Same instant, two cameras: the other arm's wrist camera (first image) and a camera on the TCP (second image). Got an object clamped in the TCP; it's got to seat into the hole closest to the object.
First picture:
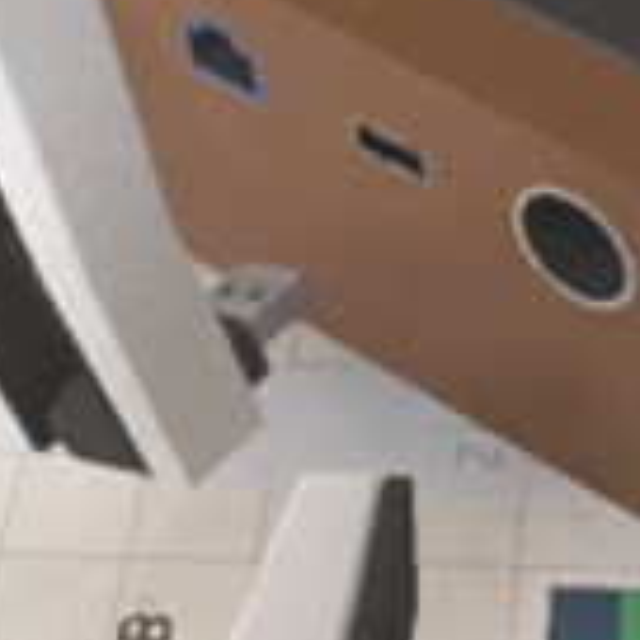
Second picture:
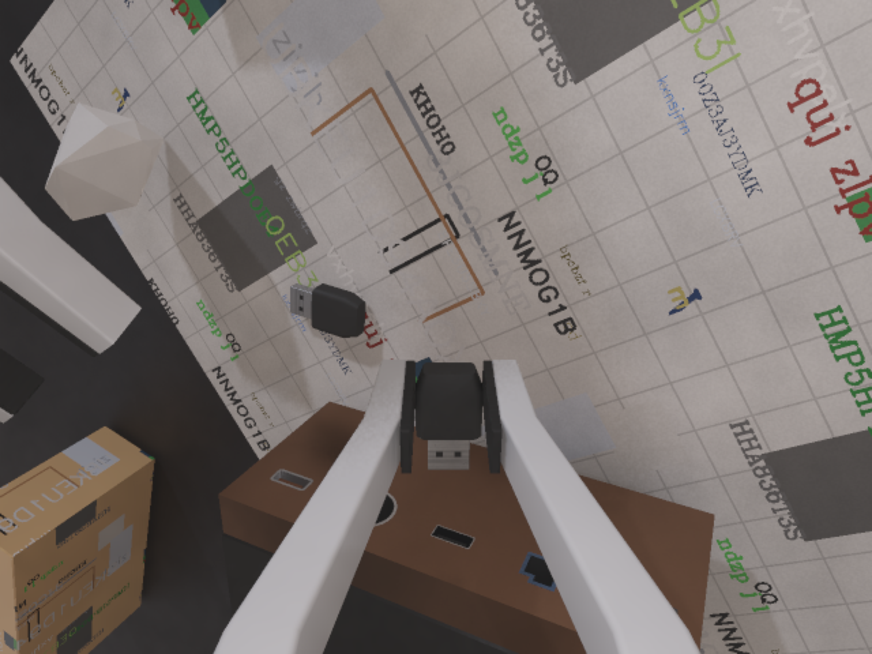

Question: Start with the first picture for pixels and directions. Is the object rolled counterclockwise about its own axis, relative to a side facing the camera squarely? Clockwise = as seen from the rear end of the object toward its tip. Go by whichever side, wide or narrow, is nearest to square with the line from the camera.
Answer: no
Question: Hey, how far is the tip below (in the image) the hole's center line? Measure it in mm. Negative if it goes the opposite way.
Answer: 3
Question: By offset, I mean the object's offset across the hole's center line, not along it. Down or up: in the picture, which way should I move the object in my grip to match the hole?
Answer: up
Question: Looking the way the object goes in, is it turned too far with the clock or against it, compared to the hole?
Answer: Against it
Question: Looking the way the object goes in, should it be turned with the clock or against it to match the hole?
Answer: With it
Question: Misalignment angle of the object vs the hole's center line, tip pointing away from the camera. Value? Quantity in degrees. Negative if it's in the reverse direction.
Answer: 2
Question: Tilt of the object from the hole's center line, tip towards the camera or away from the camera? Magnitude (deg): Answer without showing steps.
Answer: away, 2°
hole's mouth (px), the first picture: (390, 150)
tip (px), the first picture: (280, 280)
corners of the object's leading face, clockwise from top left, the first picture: (241, 261), (304, 269), (319, 299), (256, 290)
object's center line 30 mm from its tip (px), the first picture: (108, 430)
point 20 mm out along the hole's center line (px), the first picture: (286, 240)
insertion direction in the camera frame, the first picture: [0.59, -0.60, 0.54]
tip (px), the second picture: (448, 465)
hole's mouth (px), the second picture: (452, 536)
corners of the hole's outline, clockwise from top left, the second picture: (437, 525), (474, 538), (468, 548), (431, 535)
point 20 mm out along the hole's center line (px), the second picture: (455, 484)
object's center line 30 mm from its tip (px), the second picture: (449, 376)
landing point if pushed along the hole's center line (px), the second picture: (445, 530)
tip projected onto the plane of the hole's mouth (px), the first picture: (409, 167)
